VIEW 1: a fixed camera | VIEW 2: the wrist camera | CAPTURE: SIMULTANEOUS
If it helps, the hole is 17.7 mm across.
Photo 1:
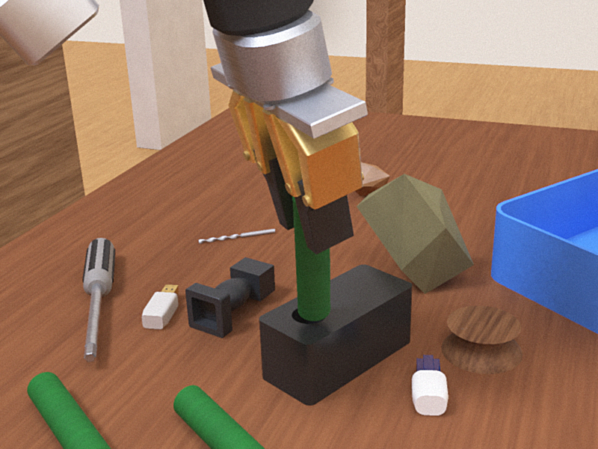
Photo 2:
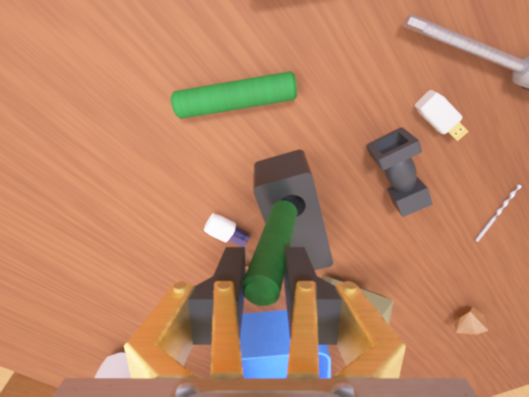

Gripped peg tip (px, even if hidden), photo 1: (314, 311)
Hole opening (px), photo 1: (309, 314)
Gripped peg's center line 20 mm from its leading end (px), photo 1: (313, 282)
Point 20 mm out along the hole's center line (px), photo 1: (308, 280)
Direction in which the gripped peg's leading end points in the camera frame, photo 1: [0.03, 0.78, 0.63]
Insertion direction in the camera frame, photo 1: [0.03, 0.91, 0.41]
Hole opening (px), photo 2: (291, 206)
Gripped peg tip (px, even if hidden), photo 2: (284, 210)
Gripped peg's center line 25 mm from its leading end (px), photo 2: (278, 231)
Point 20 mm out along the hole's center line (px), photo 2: (295, 225)
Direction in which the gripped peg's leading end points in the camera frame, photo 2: [0.20, -0.43, 0.88]
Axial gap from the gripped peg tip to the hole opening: 4.2 mm
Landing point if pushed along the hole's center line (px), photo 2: (283, 207)
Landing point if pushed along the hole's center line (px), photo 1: (314, 319)

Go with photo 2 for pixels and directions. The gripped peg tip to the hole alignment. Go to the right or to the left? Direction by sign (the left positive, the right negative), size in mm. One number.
-5.1

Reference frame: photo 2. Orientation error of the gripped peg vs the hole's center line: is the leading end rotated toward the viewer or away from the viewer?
Away

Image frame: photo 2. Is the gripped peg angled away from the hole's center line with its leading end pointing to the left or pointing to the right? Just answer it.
Right

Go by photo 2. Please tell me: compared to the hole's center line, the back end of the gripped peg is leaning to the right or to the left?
Left

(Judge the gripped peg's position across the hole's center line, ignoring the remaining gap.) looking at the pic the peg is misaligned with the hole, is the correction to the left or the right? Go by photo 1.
to the left

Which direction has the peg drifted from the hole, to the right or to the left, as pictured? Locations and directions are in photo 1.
It has drifted to the right.
